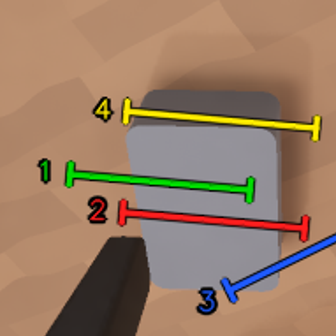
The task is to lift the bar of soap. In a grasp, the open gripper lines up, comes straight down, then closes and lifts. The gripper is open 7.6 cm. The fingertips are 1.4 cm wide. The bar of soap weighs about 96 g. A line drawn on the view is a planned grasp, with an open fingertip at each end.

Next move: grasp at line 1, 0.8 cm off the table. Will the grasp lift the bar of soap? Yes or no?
No
